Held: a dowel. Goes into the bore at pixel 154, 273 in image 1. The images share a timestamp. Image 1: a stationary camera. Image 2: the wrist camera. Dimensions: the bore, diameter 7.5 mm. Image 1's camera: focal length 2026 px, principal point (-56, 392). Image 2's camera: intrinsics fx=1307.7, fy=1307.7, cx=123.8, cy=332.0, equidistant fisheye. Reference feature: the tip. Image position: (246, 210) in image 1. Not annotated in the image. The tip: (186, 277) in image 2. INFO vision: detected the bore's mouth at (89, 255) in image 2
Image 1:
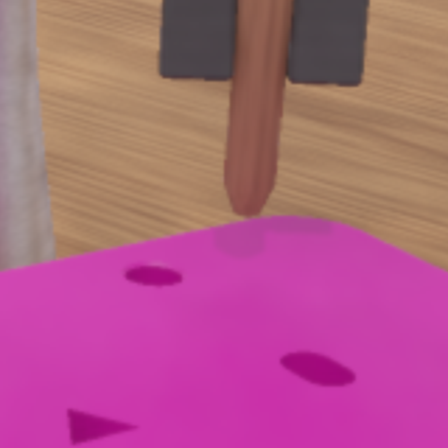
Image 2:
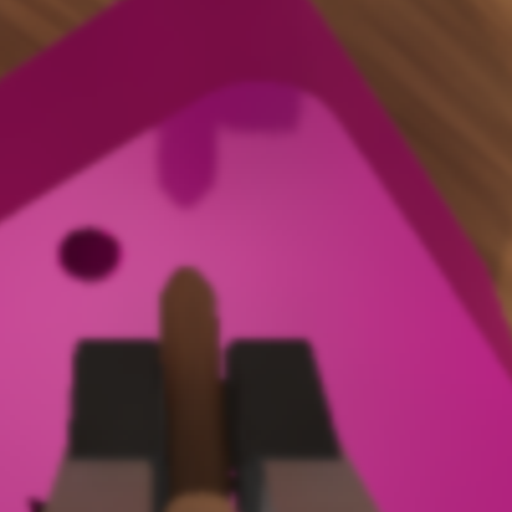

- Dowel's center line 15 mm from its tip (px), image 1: (256, 99)
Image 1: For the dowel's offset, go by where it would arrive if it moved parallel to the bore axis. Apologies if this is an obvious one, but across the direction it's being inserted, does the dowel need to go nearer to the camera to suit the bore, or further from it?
nearer
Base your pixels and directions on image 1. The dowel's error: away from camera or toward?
Away from the camera.
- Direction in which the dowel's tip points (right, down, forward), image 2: [0.00, -0.66, 0.75]
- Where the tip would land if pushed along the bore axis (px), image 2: (183, 238)
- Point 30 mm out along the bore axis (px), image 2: (83, 420)
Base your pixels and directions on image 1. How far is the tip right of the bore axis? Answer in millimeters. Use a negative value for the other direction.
+11.1
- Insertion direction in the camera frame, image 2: [0.00, -0.61, 0.79]
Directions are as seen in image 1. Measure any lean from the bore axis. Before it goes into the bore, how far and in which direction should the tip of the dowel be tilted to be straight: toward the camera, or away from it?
4° toward the camera
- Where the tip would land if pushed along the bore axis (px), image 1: (241, 270)
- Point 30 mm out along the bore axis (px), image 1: (168, 45)
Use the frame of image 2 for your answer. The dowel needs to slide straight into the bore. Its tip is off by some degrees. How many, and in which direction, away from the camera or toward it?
4 degrees, toward the camera.
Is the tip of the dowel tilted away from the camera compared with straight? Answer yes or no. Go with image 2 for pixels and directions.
no
